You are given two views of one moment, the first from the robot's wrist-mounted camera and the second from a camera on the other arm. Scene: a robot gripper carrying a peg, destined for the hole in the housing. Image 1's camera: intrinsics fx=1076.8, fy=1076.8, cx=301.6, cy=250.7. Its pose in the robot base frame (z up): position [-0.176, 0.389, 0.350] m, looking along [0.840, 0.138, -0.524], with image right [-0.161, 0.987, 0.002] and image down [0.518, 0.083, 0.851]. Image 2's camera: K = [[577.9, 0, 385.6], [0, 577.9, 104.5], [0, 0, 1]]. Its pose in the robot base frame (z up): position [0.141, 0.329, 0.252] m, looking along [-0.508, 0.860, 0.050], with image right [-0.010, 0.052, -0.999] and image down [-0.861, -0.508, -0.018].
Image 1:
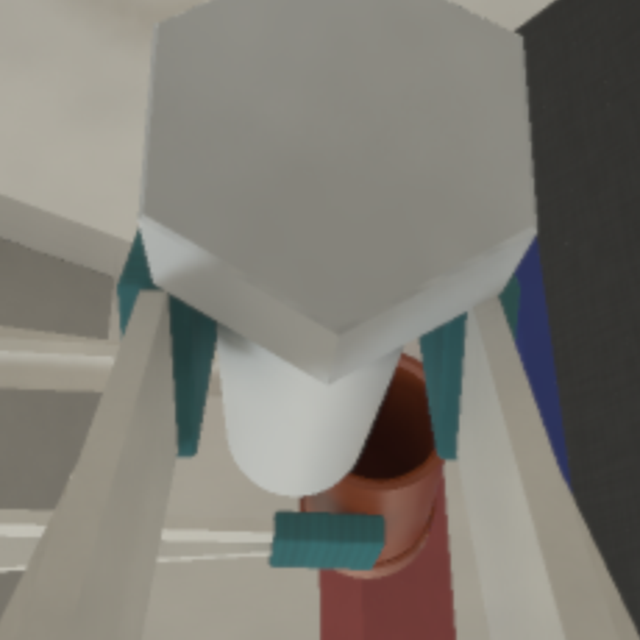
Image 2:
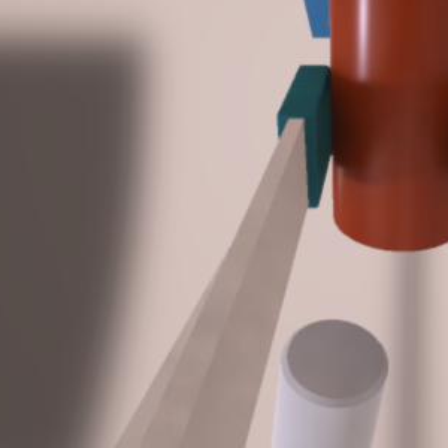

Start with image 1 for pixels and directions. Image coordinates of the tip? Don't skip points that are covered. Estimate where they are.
(295, 428)
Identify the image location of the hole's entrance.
(378, 417)
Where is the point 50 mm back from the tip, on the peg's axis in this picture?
(306, 350)
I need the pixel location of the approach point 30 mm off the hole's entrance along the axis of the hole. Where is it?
(385, 360)
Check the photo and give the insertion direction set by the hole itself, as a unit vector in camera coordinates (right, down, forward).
[0.01, 0.51, 0.86]
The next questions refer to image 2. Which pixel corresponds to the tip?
(336, 356)
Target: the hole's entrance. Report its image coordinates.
(400, 212)
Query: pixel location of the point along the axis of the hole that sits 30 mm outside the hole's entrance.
(397, 307)
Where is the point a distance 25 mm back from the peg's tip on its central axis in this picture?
(324, 425)
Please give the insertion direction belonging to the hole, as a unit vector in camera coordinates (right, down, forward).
[0.02, -0.93, -0.35]
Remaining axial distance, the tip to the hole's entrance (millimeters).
30.2 mm
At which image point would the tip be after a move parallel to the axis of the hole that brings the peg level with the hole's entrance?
(334, 251)
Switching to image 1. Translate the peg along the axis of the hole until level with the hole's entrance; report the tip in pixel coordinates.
(297, 479)
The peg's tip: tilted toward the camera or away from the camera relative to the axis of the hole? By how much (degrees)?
Away, 8 degrees
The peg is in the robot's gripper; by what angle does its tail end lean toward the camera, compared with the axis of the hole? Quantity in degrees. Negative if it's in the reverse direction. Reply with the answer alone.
8
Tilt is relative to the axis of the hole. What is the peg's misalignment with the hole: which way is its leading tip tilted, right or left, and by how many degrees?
Left, 3 degrees
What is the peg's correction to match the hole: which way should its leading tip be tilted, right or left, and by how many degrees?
Right, 3 degrees
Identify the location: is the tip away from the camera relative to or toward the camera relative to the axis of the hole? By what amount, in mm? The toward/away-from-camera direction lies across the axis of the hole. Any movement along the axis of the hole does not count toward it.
Toward, 15.6 mm
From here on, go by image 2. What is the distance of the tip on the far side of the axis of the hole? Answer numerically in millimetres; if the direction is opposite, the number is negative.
-17.0
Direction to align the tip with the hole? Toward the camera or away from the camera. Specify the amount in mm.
Away, 17.0 mm
